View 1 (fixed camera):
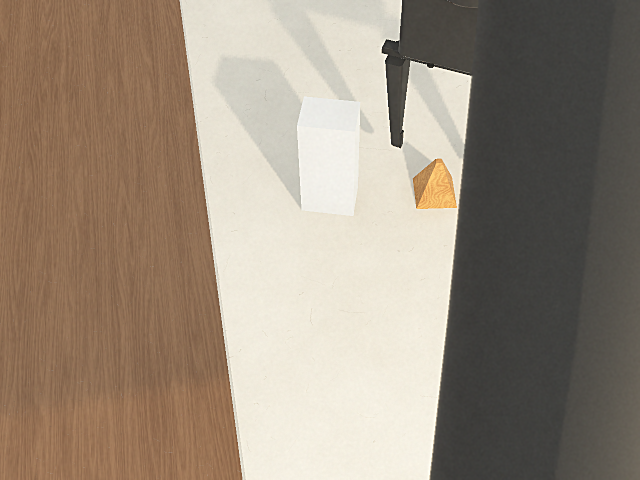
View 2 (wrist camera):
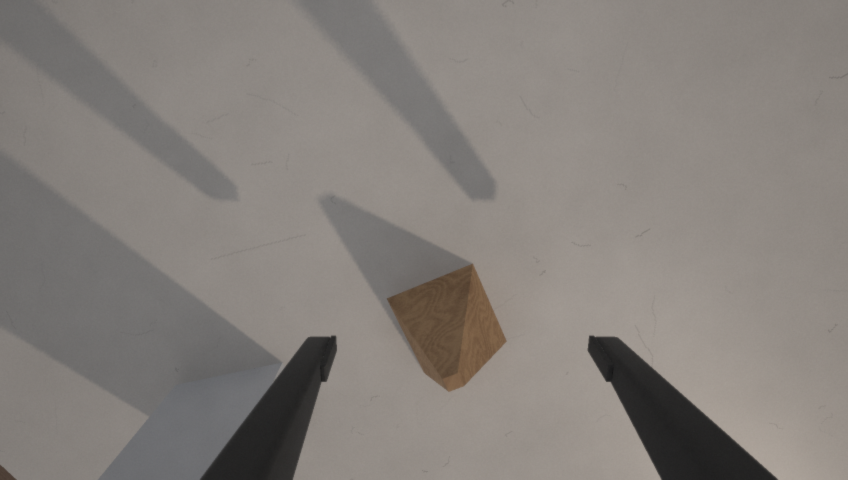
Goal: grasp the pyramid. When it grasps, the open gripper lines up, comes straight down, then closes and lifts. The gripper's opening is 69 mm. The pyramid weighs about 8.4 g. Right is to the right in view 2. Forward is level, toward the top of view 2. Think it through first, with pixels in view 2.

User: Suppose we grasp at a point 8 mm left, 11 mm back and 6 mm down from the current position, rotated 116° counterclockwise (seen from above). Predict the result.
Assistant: Open fingertips: [378, 267] and [482, 453]
Their height above the table: 25 mm
Way in: clear.
The fingers overlap it by 9 mm from their tips.
Width at the pads: 12 mm
Once gripped, the pads press on it about 20° from head-on.
Weight: about 8.4 g
Center of mass: [448, 335], 5 mm horizontally from the middle of where it's gripped
The pads can hold that.
Answer: It's held firmly, and lifts cleanly.
